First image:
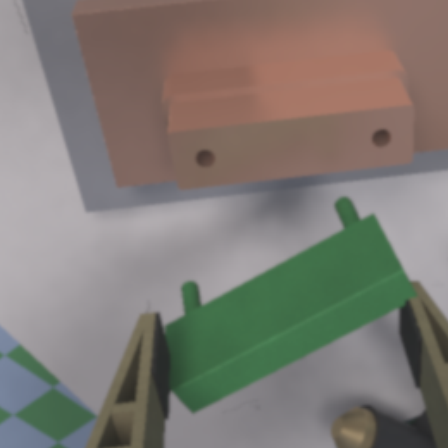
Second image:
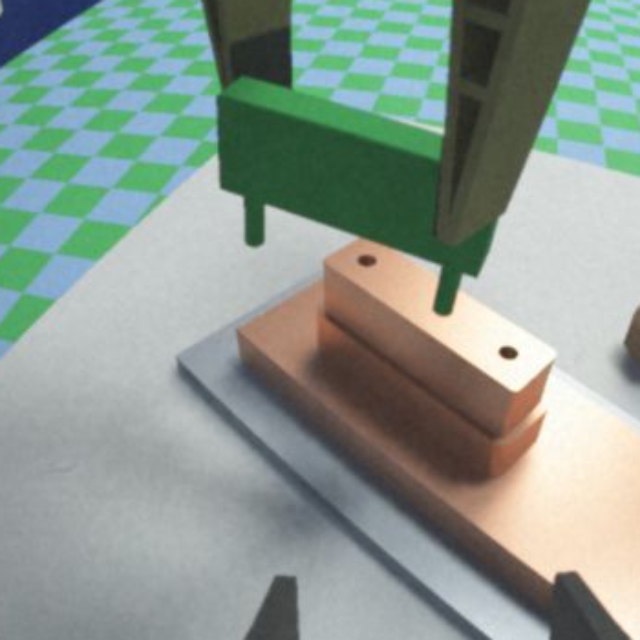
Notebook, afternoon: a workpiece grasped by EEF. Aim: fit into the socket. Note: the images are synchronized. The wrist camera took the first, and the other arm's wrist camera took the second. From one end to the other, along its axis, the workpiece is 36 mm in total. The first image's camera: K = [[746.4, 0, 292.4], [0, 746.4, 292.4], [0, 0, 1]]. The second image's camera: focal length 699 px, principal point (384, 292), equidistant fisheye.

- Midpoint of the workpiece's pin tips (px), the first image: (264, 245)
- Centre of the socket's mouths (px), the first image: (293, 148)
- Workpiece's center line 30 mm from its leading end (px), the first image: (288, 325)
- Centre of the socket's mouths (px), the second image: (433, 303)
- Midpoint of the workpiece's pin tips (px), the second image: (344, 275)
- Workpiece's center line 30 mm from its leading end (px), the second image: (357, 153)
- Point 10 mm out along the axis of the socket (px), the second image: (437, 269)
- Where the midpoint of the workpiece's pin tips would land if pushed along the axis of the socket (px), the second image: (344, 321)
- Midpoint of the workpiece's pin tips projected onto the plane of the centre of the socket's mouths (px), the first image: (261, 216)

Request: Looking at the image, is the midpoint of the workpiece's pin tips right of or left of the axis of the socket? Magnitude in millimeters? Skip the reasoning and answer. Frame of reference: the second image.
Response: Left, 19.2 mm

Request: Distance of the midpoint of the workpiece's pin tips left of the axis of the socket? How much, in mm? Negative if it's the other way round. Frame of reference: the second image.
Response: 19.2

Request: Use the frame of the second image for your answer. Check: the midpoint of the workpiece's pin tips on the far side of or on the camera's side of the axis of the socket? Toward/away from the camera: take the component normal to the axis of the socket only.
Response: Camera's side

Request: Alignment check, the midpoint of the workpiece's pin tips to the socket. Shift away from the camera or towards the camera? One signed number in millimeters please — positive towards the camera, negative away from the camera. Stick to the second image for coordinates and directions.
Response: -7.2

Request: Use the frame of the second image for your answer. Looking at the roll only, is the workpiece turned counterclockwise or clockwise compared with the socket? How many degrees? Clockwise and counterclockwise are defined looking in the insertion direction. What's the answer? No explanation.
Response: Counterclockwise, 23°

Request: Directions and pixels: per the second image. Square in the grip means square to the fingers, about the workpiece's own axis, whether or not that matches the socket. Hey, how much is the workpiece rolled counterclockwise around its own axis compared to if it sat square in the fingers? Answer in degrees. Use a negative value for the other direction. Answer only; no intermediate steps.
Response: 23

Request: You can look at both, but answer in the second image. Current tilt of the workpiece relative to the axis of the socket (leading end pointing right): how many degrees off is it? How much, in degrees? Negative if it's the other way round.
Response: -4

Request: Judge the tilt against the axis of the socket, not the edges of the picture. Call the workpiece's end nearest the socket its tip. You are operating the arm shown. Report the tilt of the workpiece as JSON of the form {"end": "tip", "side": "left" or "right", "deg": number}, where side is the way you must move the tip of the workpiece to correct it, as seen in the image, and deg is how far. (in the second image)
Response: {"end": "tip", "side": "right", "deg": 4}

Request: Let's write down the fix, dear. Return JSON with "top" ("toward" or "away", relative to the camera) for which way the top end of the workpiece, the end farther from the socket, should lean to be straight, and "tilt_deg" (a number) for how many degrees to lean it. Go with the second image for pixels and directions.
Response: {"top": "away", "tilt_deg": 3}
